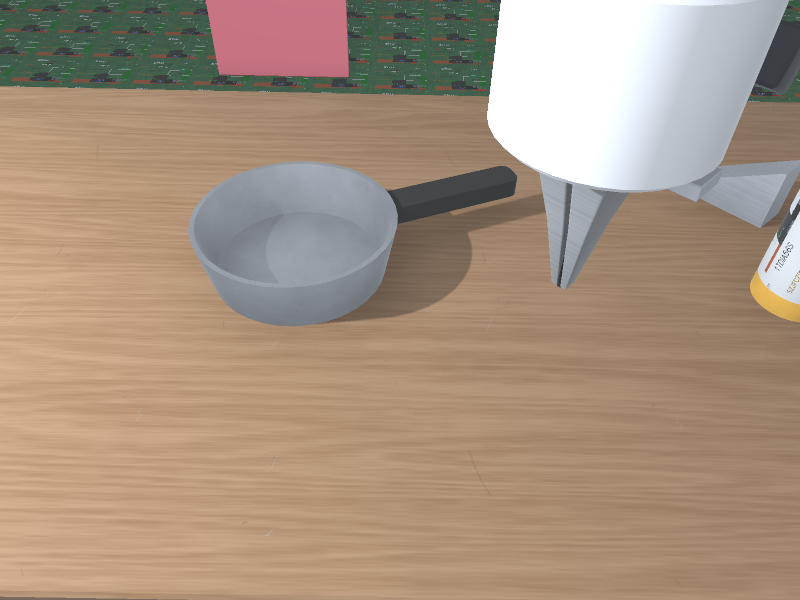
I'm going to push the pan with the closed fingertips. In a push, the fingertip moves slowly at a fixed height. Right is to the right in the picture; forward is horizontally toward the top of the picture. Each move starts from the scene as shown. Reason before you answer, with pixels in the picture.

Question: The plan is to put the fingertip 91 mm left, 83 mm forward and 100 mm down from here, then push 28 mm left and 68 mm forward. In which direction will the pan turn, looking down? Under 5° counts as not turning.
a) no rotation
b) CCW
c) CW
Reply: Center of mass: (308, 246)
Path: (368, 309) to (331, 241)
Looking along the push, its line passes 16 mm right of the center of mass.
Pushing on the right turns it counterclockwise.
Answer: b

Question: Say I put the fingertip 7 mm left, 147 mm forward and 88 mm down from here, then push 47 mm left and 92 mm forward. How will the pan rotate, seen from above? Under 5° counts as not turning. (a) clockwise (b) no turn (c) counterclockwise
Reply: Center of mass: (308, 246)
Path: (491, 233) to (421, 161)
Looking along the push, its line passes 115 mm right of the center of mass.
Pushing on the right turns it counterclockwise.
Answer: c

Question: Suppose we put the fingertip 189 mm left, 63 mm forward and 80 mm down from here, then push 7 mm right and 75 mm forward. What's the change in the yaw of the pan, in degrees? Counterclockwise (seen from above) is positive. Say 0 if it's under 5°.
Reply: Center of mass: (308, 246)
Path: (201, 307) to (236, 229)
Looking along the push, its line passes 45 mm left of the center of mass.
Pushing on the left turns it clockwise.
Answer: -24

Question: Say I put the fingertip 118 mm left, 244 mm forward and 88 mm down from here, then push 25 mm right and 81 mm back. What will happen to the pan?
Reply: Center of mass: (308, 246)
Path: (340, 157) to (367, 218)
Looking along the push, its line passes 44 mm left of the center of mass.
Pushing on the left turns it clockwise.
Answer: It slides, and turns clockwise by about 30° (seen from above).
